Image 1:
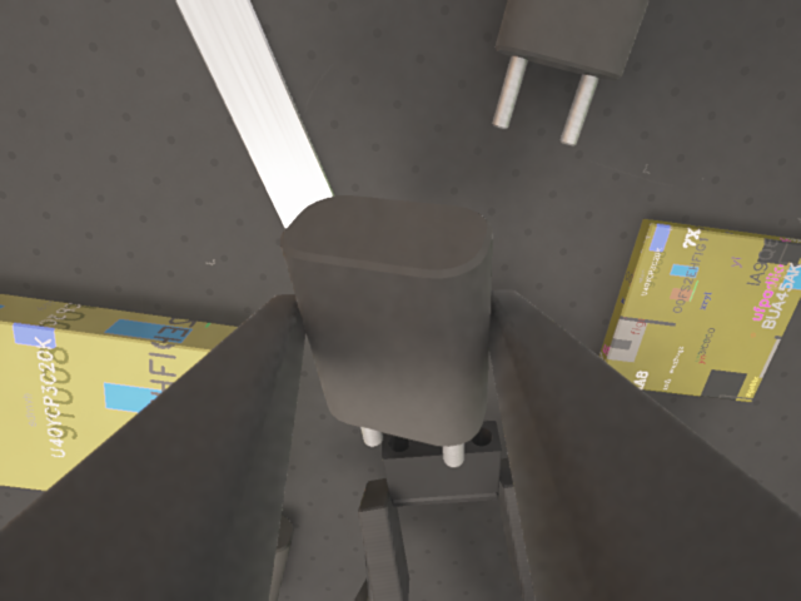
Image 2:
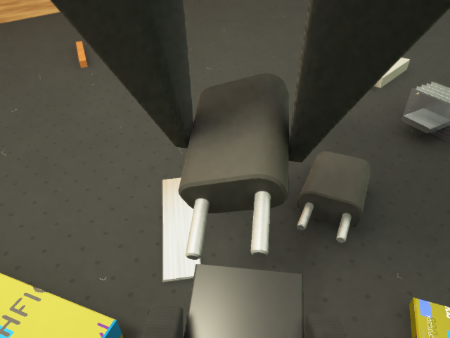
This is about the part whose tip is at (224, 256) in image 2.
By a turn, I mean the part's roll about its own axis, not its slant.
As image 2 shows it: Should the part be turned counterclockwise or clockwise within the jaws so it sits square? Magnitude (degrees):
clockwise, 20 degrees

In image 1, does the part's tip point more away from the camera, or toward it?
away
